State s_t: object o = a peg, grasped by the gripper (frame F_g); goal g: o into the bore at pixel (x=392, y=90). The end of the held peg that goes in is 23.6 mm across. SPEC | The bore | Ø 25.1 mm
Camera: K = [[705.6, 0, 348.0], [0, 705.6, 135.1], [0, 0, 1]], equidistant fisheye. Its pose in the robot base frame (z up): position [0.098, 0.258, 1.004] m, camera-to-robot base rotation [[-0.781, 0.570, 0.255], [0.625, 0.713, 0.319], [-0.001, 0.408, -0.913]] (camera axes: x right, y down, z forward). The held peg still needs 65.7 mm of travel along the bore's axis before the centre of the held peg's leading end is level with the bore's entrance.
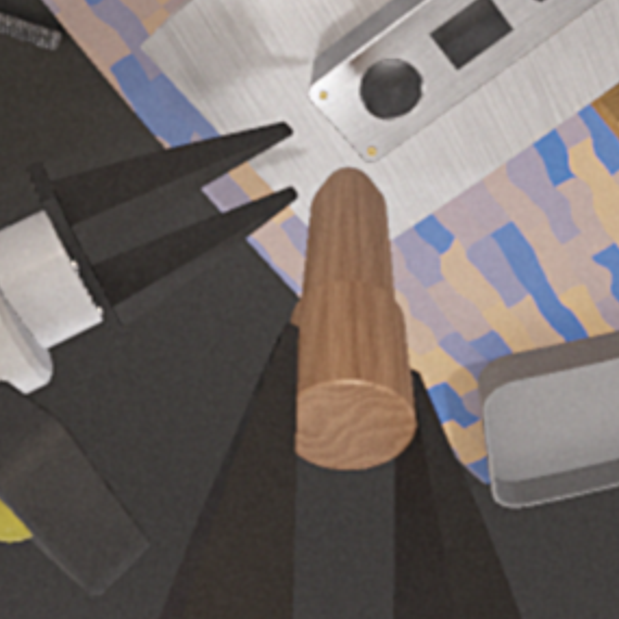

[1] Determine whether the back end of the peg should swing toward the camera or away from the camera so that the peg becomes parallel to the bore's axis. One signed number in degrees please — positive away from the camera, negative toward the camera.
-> 0
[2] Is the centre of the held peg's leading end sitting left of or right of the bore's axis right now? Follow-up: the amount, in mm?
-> left, 18.1 mm
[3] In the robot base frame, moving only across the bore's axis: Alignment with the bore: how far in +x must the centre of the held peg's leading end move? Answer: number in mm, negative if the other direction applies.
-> -19.3
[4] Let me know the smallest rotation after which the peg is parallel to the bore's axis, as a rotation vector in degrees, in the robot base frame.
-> [0, 0, 0]
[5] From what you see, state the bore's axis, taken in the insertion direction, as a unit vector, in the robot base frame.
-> [0.00, 0.00, -1.00]
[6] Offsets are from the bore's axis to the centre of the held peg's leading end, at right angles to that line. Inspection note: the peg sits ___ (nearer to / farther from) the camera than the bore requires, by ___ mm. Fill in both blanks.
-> Farther from, 7.7 mm
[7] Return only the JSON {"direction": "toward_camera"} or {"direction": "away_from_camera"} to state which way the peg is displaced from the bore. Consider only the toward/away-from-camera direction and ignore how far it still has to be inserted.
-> {"direction": "away_from_camera"}
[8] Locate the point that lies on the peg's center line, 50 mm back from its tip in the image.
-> [348, 279]
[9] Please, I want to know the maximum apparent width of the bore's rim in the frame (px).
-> 62 px
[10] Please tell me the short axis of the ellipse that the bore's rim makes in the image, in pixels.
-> 58 px
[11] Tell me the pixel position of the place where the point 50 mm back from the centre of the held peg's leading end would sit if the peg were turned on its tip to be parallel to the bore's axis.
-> [348, 279]
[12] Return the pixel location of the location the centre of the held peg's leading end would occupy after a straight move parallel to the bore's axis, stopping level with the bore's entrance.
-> [348, 111]
